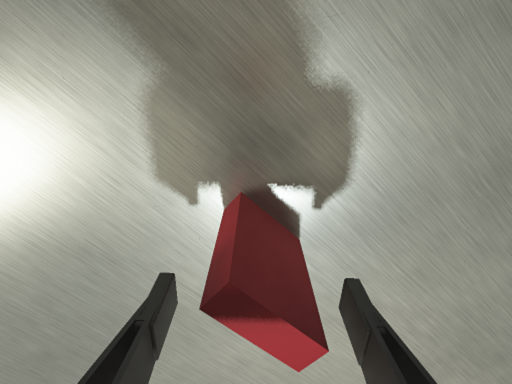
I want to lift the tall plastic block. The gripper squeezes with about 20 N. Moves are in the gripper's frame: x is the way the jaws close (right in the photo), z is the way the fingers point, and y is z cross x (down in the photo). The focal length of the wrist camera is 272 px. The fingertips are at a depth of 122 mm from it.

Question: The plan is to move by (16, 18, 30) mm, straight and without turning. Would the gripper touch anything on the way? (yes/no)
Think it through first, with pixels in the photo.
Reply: Path of the gripper's tip: (259, 290) to (285, 278)
Height above the table: 70 mm to 39 mm
Nothing is in the way.
Answer: no

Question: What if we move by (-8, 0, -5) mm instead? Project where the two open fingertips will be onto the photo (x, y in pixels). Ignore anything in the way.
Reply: (154, 296) and (326, 301)

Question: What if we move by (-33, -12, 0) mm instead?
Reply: (99, 265) and (270, 270)

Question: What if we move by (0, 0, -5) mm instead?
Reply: (173, 296) and (344, 301)

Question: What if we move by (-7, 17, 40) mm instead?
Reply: (184, 262) and (306, 266)
